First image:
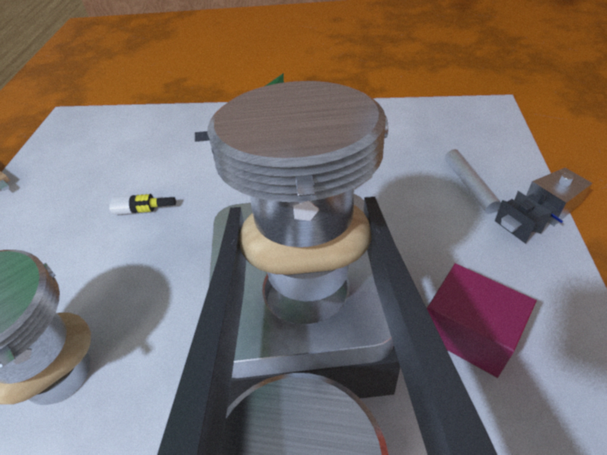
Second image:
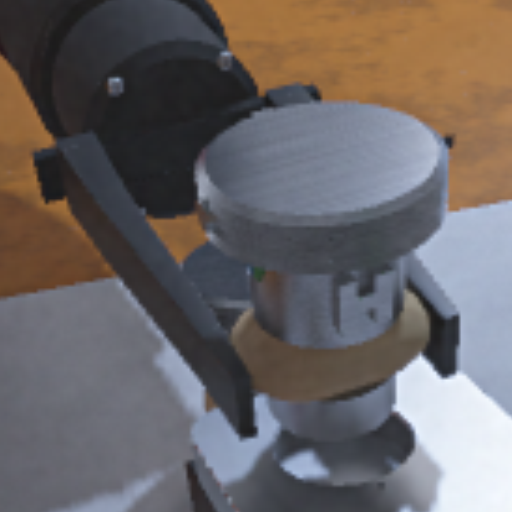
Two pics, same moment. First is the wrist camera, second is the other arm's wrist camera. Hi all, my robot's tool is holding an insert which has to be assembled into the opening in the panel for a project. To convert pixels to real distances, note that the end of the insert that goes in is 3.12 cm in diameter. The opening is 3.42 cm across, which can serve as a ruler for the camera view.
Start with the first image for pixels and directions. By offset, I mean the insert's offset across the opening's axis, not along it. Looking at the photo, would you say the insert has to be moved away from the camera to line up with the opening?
Yes
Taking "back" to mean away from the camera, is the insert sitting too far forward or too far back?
too far forward
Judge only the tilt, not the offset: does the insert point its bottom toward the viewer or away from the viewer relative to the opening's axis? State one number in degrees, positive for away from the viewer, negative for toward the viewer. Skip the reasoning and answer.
-6
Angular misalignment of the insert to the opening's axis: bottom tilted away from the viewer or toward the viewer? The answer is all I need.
Toward
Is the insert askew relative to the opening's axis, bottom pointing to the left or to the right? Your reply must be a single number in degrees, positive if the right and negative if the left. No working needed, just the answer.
-1
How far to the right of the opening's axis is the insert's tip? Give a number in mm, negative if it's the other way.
+2
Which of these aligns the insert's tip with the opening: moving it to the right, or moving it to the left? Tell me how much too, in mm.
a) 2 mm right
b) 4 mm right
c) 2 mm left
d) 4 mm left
c
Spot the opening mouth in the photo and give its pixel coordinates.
(305, 286)
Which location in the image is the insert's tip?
(308, 271)
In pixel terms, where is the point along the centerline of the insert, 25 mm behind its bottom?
(304, 222)
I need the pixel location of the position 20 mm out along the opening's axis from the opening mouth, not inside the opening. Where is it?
(302, 255)
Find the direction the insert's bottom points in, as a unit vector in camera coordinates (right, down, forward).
[0.06, 0.75, 0.65]
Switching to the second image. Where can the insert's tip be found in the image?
(331, 400)
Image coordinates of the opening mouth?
(343, 440)
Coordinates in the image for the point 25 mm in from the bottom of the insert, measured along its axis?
(328, 317)
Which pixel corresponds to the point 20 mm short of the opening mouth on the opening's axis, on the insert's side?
(338, 372)
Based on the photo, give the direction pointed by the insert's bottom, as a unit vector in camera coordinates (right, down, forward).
[0.09, 0.74, 0.67]
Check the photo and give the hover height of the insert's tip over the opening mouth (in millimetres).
12
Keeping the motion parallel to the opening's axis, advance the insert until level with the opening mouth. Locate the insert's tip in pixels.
(334, 439)
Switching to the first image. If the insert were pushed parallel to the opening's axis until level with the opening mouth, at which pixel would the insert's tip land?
(309, 288)
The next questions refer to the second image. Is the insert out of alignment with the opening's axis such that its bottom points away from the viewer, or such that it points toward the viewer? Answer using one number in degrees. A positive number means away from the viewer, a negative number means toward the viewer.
+6
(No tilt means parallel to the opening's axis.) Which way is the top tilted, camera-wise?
Toward the camera.
